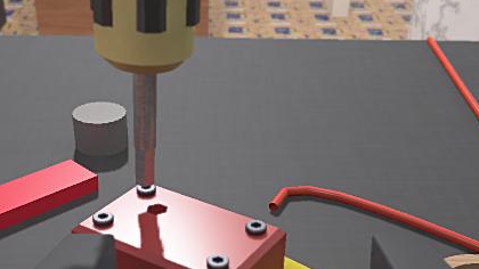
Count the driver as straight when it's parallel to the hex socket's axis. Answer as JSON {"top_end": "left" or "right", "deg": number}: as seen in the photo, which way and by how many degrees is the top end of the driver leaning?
{"top_end": "right", "deg": 3}

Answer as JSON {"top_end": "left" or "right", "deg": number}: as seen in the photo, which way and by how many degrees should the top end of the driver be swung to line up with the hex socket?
{"top_end": "left", "deg": 3}

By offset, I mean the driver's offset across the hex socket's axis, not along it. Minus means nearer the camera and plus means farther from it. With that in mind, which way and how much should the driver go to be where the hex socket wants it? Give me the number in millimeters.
-4 mm

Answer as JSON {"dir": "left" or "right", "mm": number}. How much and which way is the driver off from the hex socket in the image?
{"dir": "left", "mm": 3}

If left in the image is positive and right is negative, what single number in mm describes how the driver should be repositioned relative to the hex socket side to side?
-3 mm

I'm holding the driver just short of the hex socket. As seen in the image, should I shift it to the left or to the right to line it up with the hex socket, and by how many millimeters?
To the right, 3 mm
